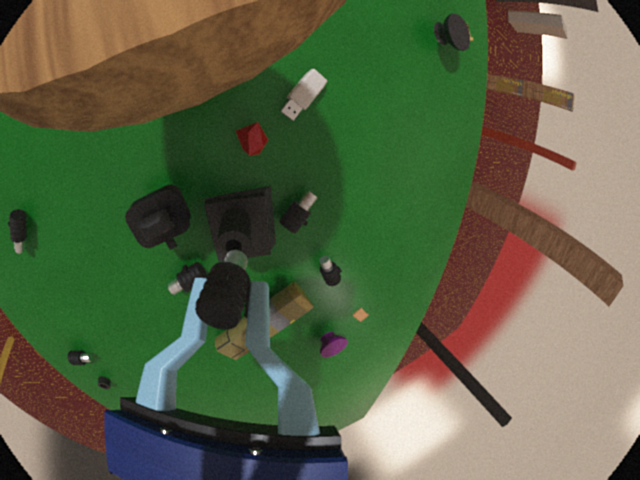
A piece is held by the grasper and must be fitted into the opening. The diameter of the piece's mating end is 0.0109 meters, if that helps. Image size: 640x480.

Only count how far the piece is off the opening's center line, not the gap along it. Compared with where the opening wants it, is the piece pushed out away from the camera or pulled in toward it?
Pulled in
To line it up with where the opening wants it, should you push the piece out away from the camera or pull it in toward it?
Push out
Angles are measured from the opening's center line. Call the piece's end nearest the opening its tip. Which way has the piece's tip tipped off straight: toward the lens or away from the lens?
Toward the lens, by 4°.
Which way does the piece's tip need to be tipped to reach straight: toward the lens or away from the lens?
Away from the lens, by 4°.
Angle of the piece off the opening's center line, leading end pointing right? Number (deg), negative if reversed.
13
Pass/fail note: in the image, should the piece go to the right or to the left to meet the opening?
To the left
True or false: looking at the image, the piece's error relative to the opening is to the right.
True
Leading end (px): (237, 258)
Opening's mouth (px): (233, 246)
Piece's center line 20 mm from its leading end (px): (226, 288)
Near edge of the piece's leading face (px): (237, 250)
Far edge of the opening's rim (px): (233, 254)
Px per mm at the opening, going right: 1.6
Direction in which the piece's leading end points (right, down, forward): [-0.03, -0.56, 0.83]
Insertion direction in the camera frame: [-0.26, -0.52, 0.81]
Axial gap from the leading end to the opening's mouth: 32.2 mm
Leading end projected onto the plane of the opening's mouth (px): (238, 226)
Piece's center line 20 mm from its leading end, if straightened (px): (236, 287)
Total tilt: 13 degrees
